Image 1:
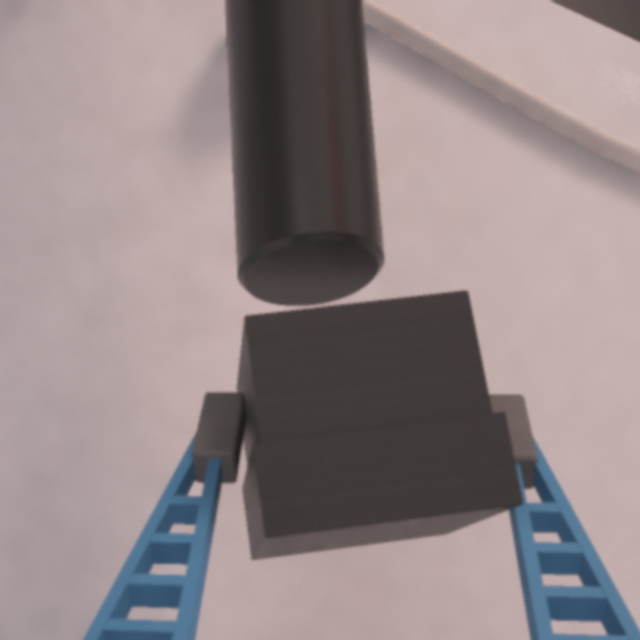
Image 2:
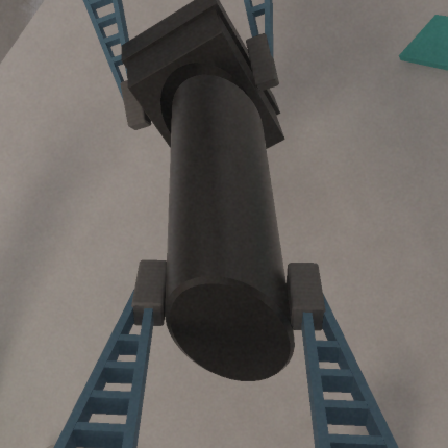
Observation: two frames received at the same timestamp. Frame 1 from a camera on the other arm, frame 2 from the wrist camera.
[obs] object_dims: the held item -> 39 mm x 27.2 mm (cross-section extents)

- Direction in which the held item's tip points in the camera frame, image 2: [0.06, -0.64, 0.76]
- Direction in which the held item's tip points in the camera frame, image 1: [0.05, 0.96, -0.26]
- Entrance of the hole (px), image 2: (208, 114)
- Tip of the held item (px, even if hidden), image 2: (217, 121)
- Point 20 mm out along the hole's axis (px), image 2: (214, 143)
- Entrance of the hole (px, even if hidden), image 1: (338, 342)
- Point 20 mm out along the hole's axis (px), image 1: (322, 242)
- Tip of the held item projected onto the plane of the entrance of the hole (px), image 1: (320, 341)
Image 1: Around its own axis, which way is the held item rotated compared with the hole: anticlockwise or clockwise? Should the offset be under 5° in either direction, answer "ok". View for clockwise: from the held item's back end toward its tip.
ok
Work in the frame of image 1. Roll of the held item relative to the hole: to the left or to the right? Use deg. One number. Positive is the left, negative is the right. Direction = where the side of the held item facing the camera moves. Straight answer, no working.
-2
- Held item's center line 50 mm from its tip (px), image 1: (294, 38)
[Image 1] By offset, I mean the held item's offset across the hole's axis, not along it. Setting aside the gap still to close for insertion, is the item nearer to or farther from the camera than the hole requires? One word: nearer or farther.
nearer
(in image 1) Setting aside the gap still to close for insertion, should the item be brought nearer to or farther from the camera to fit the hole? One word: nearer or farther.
farther
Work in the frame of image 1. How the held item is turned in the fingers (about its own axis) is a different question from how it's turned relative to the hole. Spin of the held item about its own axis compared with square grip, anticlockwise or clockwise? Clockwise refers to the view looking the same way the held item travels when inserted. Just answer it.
Anticlockwise
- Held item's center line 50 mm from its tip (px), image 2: (223, 212)
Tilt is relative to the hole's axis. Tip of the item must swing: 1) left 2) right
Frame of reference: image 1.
2
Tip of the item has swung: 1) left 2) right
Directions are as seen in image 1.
1
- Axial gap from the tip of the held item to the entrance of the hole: 12.6 mm
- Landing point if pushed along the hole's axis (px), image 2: (214, 104)
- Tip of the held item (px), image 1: (310, 276)
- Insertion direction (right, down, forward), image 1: [0.13, 0.96, -0.26]
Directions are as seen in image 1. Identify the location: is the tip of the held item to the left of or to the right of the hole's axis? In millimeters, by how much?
Left, 3.2 mm
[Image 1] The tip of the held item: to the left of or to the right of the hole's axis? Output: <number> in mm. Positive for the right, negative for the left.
-3.2
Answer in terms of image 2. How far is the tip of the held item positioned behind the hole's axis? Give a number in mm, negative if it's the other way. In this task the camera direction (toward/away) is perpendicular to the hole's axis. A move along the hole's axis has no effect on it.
-3.6
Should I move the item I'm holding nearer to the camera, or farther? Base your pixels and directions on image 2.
I should move it farther.
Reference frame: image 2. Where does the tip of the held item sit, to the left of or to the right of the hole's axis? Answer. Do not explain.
Right
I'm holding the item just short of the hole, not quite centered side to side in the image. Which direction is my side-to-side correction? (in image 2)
Leftward.
